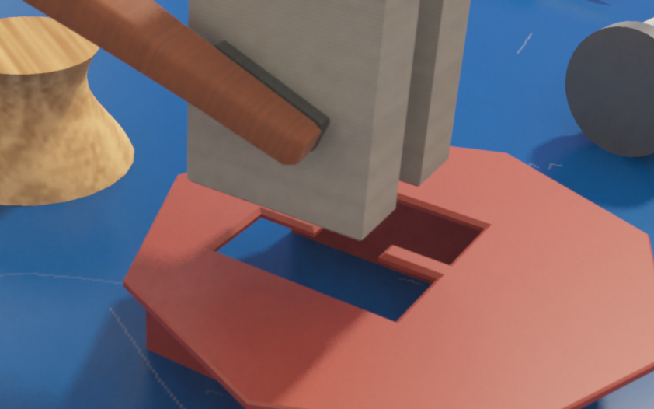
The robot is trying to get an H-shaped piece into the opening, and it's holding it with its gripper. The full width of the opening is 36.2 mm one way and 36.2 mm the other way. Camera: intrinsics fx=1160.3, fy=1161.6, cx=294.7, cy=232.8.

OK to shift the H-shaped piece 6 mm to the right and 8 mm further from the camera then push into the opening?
Yes. It's already straight, so go ahead.
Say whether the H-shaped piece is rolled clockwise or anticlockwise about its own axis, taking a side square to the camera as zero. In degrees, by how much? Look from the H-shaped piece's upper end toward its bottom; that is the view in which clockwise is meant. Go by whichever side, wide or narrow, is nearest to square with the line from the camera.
clockwise, 27°
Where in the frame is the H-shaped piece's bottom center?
(321, 172)
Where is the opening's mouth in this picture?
(352, 235)
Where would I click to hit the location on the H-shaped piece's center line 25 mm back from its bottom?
(331, 32)
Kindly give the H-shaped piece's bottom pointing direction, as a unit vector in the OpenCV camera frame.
[-0.05, 0.85, 0.53]
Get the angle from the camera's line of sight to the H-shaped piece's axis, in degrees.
61°
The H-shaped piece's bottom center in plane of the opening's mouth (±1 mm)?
no
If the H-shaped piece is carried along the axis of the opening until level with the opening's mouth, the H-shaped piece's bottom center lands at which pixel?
(314, 256)
